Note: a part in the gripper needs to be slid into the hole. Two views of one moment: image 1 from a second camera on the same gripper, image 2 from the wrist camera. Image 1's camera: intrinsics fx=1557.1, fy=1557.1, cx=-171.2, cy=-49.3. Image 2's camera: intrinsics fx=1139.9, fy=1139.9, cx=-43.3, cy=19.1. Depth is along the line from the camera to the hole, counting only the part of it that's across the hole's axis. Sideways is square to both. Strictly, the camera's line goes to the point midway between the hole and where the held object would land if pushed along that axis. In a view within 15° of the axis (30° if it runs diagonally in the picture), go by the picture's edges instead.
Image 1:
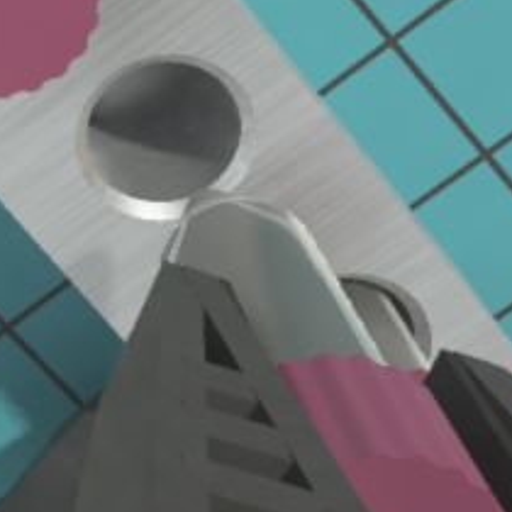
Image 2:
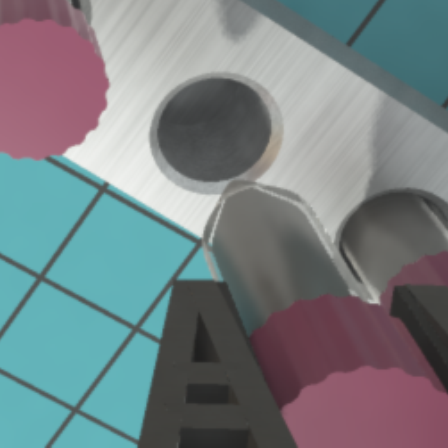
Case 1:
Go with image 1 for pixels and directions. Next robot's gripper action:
Move the part 1.0 mm to the left. Then slide it straight in.
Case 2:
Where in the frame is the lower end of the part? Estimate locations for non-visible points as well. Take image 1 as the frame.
[206, 204]
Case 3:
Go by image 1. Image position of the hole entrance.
[166, 138]
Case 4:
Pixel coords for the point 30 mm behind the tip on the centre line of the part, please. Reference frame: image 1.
[282, 365]
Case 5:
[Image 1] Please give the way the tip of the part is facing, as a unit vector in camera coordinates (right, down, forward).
[0.01, -0.31, 0.95]
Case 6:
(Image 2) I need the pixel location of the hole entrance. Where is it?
[216, 134]
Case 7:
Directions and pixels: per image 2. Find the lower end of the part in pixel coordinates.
[237, 191]
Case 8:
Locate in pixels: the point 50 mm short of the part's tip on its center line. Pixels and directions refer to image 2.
[346, 414]
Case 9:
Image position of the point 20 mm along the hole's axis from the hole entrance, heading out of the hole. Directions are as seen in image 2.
[245, 192]
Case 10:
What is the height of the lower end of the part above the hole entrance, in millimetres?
17.9 mm
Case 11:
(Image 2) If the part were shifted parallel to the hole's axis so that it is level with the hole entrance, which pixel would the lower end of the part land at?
[212, 139]
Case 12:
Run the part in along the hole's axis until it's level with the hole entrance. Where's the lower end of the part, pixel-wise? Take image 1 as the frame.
[172, 133]
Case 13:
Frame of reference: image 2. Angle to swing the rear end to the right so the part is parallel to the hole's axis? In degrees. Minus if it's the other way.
0
